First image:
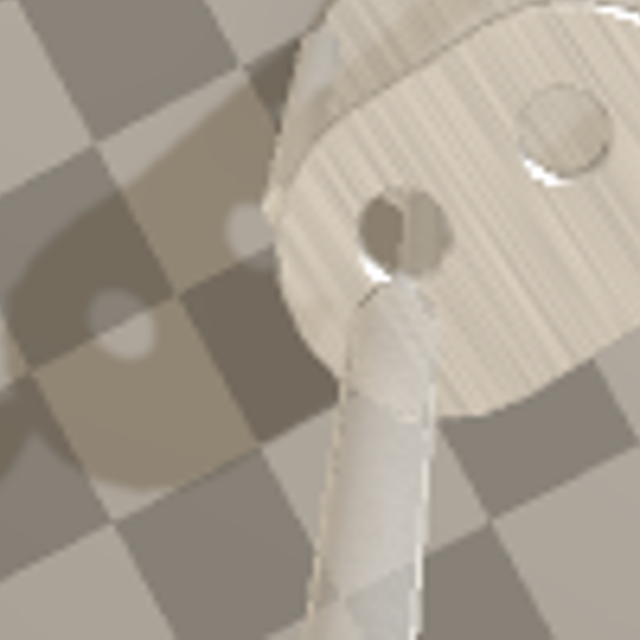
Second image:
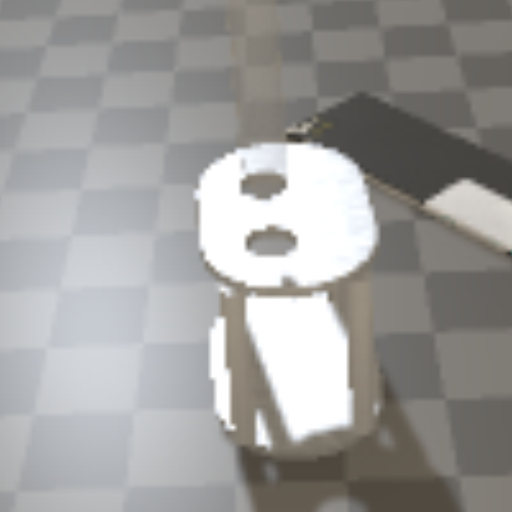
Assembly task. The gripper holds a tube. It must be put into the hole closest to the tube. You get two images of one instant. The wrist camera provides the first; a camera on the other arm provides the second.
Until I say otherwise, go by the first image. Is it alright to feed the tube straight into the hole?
Yes. It's lined up and straight, so slide it straight in.
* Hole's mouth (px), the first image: (403, 236)
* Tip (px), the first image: (399, 283)
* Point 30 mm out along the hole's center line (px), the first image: (385, 419)
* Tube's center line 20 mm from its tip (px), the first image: (385, 409)
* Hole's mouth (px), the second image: (270, 241)
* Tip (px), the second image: (267, 202)
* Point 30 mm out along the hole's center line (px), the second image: (260, 105)
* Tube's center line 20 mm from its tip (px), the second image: (260, 110)
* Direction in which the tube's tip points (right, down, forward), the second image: [0.08, 0.88, 0.46]
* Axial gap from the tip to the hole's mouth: 9 mm
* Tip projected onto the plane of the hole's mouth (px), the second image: (269, 241)
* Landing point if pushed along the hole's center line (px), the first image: (404, 235)
